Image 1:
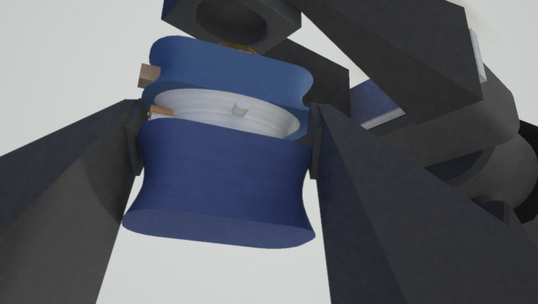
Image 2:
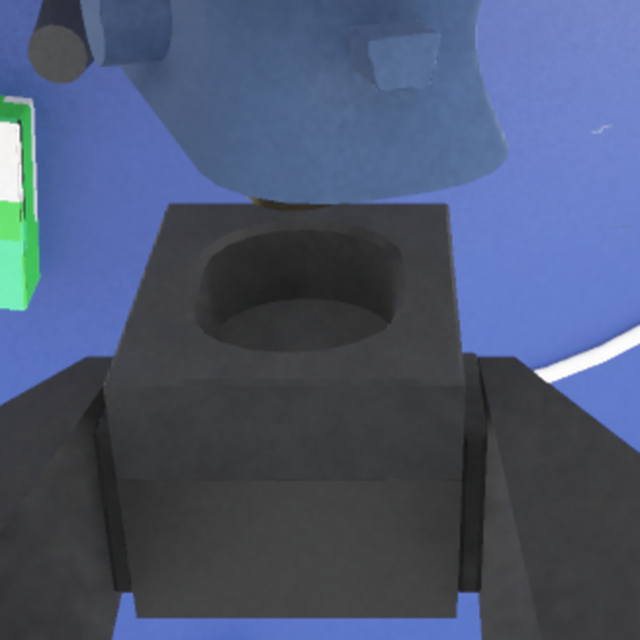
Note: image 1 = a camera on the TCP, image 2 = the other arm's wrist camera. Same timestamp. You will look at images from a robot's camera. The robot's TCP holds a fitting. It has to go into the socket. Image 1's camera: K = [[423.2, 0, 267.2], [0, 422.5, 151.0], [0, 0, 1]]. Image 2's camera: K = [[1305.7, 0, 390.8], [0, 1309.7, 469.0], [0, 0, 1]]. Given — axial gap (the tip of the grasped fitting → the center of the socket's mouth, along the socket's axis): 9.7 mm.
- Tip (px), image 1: [234, 51]
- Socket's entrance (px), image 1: [231, 24]
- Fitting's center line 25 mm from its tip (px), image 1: [229, 121]
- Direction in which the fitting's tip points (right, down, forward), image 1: [0.03, -0.90, 0.43]
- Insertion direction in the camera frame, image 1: [0.01, -0.91, 0.42]
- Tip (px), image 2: [289, 184]
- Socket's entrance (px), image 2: [297, 280]
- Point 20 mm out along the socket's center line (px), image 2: [287, 51]
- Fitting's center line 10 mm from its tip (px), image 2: [283, 61]
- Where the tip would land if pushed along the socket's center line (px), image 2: [294, 290]
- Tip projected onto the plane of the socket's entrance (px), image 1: [236, 27]
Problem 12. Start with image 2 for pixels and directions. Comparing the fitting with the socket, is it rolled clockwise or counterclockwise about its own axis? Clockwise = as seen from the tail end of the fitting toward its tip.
Counterclockwise
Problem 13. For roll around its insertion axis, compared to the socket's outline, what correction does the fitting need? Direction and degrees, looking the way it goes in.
Clockwise 22°
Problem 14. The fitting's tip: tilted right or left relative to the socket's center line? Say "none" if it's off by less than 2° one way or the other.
none
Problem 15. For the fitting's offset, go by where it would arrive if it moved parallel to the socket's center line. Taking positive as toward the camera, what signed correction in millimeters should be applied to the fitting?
-2 mm
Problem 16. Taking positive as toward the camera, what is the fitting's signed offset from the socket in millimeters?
+2 mm
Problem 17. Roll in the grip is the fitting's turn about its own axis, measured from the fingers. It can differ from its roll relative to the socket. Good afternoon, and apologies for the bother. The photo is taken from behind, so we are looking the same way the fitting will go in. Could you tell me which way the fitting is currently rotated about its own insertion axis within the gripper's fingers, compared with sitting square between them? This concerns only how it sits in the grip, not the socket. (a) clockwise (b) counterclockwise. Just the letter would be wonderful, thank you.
a
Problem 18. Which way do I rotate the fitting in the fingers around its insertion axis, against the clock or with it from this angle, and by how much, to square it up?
Against the clock, 19°
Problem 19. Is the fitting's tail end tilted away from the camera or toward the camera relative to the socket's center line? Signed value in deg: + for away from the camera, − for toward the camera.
1
